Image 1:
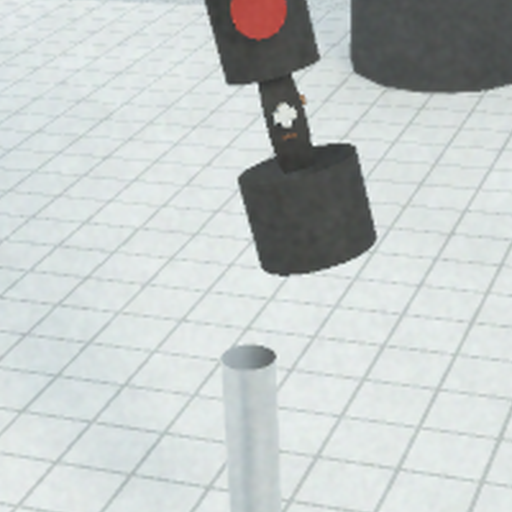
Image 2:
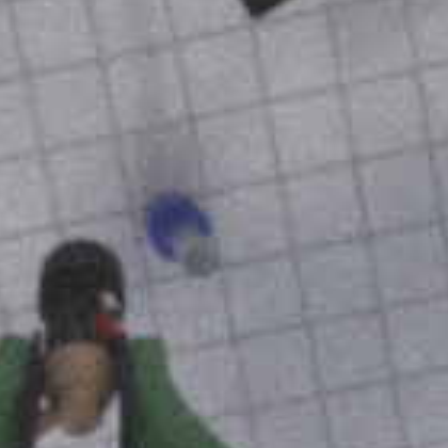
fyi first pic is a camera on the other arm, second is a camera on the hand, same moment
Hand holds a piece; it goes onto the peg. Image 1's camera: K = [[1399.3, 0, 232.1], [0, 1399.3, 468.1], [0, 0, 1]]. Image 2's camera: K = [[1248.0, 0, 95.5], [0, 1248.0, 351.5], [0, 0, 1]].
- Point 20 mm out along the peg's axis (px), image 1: (240, 191)
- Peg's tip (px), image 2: (200, 261)
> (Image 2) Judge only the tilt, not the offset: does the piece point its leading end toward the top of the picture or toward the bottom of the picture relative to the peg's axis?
Up
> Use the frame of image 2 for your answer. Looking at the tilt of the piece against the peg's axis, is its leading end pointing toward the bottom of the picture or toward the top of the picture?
Up
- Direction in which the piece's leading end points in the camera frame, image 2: [0.00, -0.42, 0.91]
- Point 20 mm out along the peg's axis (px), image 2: (209, 274)
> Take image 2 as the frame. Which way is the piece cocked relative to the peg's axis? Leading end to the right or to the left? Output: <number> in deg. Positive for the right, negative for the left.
-0.6
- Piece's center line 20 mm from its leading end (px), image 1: (279, 95)
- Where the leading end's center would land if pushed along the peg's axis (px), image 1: (319, 283)
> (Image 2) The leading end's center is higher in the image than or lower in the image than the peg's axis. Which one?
Lower
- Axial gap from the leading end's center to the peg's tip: 4.1 mm
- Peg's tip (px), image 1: (248, 357)
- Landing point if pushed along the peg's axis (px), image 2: (82, 275)
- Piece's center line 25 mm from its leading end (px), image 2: (80, 336)
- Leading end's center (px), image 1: (319, 253)
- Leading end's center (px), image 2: (81, 278)
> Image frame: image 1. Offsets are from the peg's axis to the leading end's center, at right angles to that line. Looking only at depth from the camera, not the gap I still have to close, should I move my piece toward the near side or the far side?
Toward the near side.
